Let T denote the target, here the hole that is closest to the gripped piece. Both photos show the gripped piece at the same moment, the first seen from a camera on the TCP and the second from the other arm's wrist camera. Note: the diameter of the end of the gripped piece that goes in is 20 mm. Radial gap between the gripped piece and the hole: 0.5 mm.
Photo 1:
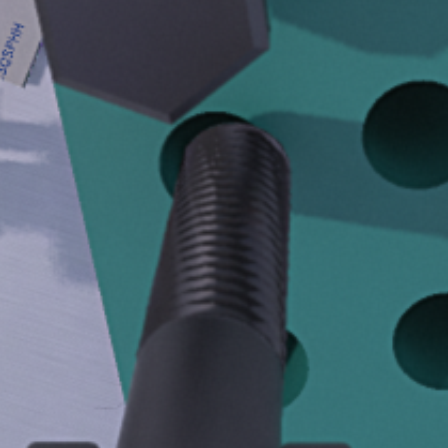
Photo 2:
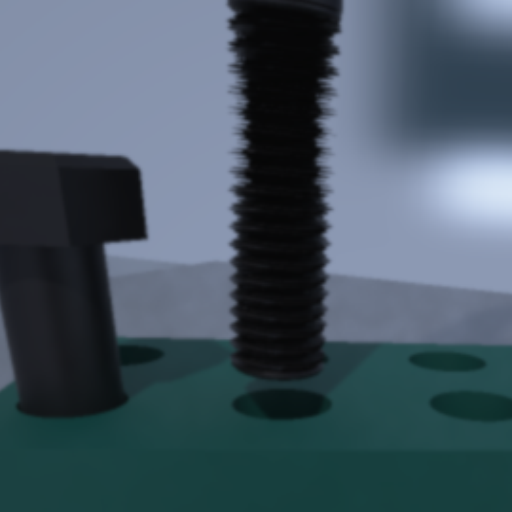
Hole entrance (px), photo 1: [216, 165]
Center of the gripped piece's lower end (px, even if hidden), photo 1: [235, 171]
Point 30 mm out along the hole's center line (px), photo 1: [206, 236]
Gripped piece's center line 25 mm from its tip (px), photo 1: [226, 240]
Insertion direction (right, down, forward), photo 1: [0.03, -0.31, 0.95]
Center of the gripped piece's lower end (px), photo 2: [277, 367]
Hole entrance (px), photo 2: [282, 403]
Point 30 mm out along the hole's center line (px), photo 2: [278, 253]
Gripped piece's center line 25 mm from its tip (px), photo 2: [280, 242]
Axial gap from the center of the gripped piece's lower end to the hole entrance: 0.0067 m
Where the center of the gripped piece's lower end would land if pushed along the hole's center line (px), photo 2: [278, 397]
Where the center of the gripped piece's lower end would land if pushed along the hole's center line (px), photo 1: [237, 157]
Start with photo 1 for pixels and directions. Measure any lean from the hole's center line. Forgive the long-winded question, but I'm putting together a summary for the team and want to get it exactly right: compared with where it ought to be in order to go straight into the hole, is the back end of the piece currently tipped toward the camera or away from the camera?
Away
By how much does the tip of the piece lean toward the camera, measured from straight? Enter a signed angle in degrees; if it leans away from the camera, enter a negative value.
3°
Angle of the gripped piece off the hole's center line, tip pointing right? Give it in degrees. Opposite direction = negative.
1
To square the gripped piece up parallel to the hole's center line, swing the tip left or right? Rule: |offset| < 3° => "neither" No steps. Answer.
neither
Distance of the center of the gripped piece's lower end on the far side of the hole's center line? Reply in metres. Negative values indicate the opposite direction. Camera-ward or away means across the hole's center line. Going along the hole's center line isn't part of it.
-0.0020
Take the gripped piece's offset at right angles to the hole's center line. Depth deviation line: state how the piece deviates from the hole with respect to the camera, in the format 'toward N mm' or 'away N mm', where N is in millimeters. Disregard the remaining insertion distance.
toward 2.0 mm
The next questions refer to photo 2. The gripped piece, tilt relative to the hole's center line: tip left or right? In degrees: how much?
3° left
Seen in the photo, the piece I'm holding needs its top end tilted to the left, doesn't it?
Yes
